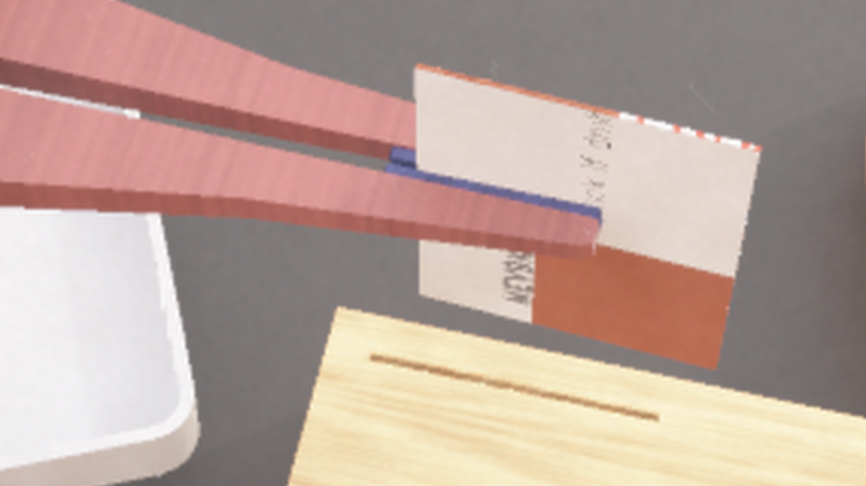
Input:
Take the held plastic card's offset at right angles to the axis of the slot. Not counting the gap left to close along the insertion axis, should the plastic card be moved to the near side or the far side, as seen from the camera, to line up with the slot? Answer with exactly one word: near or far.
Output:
far
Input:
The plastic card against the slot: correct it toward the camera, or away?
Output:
away
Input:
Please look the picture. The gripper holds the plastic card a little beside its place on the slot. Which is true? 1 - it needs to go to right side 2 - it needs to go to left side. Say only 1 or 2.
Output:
2
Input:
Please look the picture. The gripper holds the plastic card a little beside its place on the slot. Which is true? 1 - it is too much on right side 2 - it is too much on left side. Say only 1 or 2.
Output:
1
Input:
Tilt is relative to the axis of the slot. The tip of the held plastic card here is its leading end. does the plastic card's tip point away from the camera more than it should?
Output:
yes
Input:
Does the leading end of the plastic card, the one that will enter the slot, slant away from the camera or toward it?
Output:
away
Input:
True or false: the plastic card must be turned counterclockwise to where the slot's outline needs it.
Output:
True
